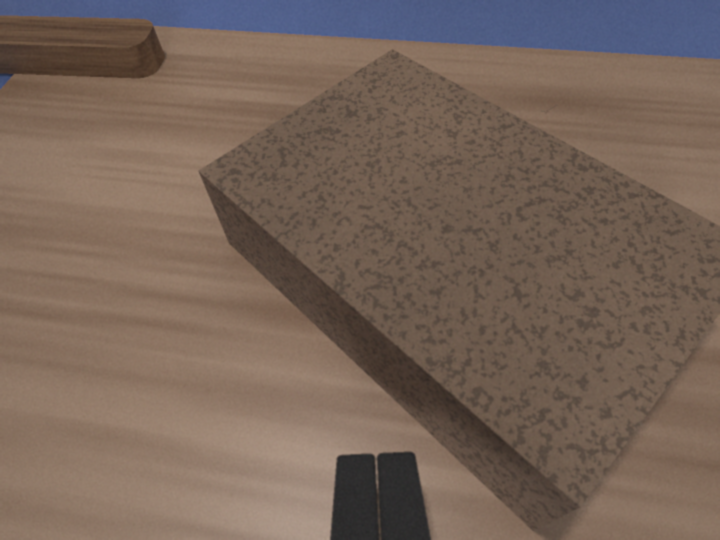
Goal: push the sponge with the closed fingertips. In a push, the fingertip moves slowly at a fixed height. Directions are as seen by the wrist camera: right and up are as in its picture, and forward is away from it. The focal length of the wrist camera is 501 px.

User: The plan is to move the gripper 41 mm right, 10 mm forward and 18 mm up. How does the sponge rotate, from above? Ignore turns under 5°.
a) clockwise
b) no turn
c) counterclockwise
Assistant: c

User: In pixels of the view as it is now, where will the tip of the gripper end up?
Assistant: [589, 357]

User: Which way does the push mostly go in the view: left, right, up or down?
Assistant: right

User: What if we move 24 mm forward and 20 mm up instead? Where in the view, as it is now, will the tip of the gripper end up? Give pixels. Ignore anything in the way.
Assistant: [373, 340]

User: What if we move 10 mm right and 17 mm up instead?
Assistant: [433, 377]

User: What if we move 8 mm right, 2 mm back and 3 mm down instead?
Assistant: [425, 498]
